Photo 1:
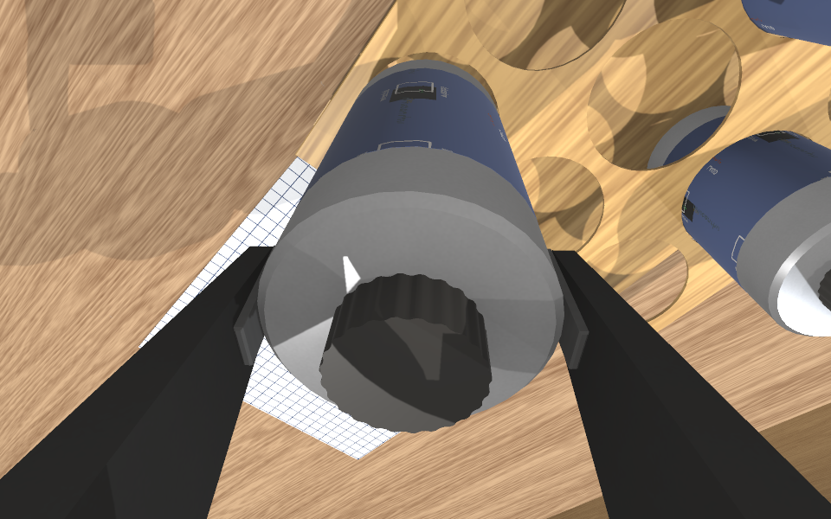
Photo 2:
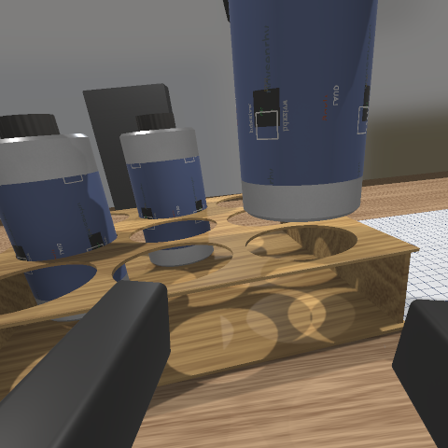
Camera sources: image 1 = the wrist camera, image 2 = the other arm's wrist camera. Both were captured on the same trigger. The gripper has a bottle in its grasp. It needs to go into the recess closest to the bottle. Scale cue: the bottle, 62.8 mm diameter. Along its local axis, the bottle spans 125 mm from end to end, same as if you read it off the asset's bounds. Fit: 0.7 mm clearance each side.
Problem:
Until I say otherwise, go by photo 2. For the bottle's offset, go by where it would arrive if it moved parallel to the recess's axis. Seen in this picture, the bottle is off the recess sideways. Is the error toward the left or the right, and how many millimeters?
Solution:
Toward the right, 0.8 mm

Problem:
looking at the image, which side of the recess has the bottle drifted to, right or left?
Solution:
right

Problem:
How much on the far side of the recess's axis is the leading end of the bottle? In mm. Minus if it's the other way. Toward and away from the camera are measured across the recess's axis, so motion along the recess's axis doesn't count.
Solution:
-2.6

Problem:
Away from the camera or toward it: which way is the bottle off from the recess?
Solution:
toward

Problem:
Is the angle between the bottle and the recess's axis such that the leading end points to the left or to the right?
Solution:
left

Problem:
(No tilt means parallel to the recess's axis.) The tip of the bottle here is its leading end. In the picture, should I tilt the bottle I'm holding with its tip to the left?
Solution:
No
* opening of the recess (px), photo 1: (427, 129)
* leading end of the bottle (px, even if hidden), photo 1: (423, 140)
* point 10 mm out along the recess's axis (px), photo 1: (428, 136)
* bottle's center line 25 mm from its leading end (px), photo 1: (422, 164)
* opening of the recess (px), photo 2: (300, 240)
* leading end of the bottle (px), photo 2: (300, 207)
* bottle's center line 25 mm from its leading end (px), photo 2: (300, 159)
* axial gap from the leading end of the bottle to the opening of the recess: 19.3 mm
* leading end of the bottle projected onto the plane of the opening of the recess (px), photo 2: (301, 241)
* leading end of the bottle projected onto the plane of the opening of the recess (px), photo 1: (423, 125)
